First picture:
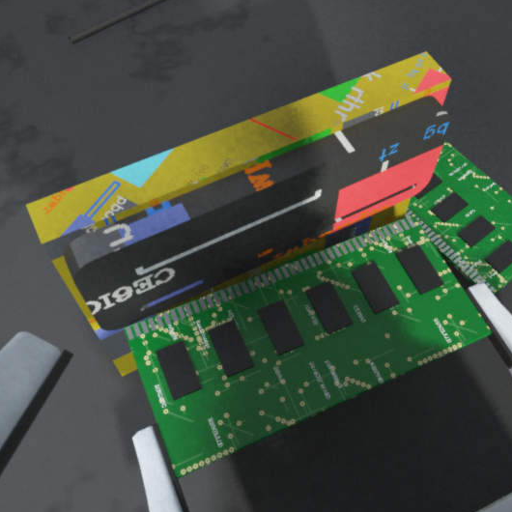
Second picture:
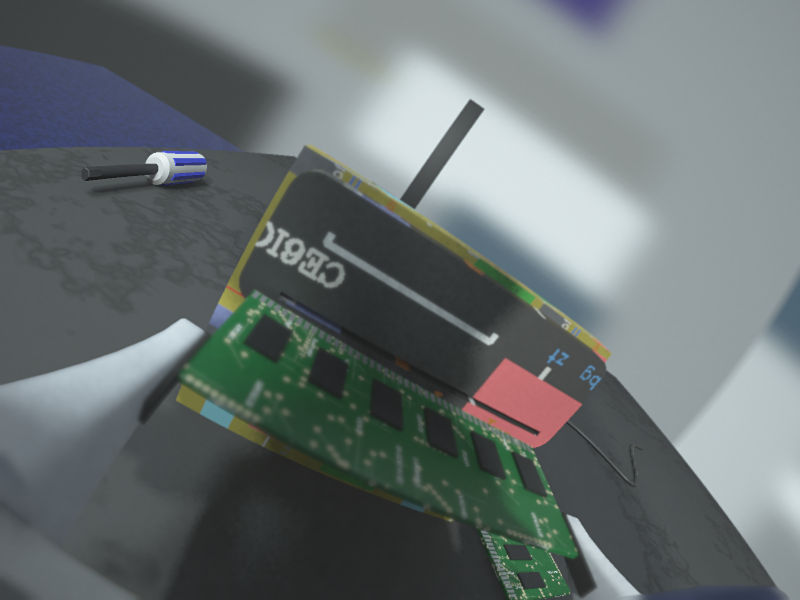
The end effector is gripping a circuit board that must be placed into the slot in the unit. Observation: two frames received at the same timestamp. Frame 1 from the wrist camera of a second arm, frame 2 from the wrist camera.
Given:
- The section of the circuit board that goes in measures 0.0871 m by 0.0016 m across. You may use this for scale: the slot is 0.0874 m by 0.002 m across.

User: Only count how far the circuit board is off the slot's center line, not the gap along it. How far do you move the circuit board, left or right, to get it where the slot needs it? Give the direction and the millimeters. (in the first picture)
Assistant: 6 mm right
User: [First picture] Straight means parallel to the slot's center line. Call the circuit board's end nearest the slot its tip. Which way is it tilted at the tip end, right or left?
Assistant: right
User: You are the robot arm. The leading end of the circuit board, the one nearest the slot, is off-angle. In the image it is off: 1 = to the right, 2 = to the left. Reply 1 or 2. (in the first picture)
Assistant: 1
